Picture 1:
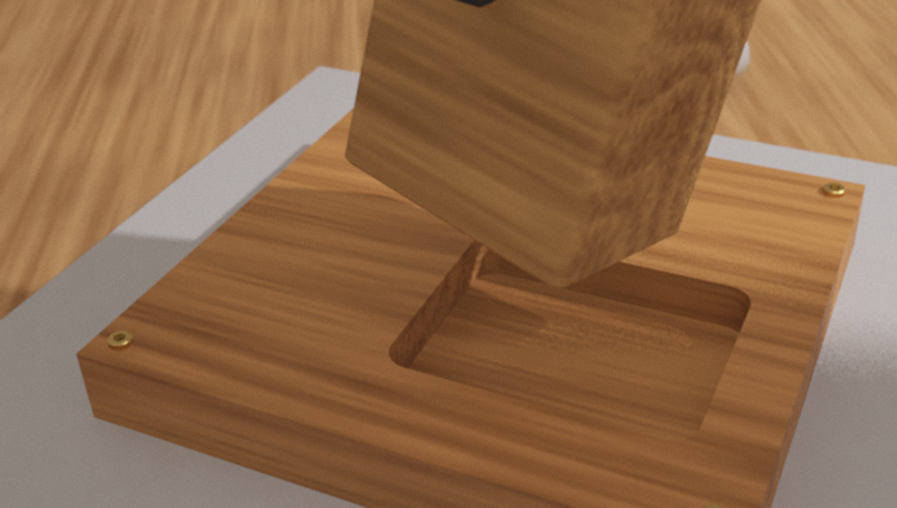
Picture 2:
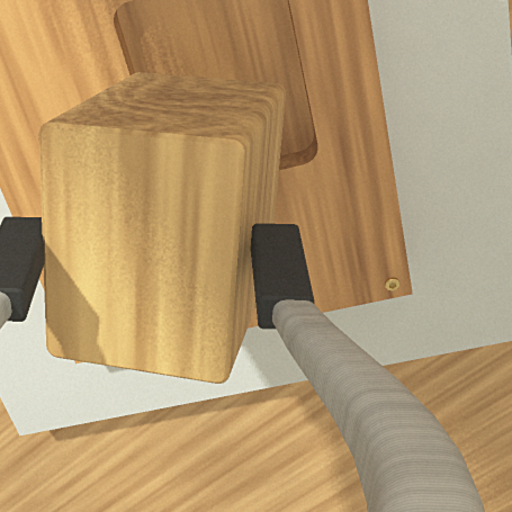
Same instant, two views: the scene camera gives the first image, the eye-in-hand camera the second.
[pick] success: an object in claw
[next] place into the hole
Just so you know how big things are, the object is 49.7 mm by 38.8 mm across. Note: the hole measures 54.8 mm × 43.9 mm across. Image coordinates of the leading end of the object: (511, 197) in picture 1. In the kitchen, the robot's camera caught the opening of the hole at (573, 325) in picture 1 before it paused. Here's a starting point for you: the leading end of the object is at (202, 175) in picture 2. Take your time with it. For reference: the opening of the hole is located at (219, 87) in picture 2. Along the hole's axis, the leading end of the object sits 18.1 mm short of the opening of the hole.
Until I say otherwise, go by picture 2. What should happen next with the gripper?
Swing the object's tail end 12.2 degrees to the right and 8.7 degrees away from the viewer, pivoting on its leading end. Roll it 16.5 degrees anticlockwise, as seen from its tail end. Move the object 5.0 mm to the right and 16.9 mm toward the viewer. Then push it straight in.
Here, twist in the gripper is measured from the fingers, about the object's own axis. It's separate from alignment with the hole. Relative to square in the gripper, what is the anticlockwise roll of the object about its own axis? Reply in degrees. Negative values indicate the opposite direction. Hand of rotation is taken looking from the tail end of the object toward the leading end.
-0.9
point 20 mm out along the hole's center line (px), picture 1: (576, 230)
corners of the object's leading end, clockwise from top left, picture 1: (344, 160), (475, 123), (675, 233), (556, 290)
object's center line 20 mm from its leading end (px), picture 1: (539, 94)
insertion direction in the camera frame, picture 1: [0.04, 0.83, 0.56]
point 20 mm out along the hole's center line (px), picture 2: (221, 114)
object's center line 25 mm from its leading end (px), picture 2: (178, 205)
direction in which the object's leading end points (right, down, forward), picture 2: [0.25, -0.38, 0.89]
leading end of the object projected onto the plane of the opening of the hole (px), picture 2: (202, 147)
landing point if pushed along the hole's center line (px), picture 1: (512, 279)
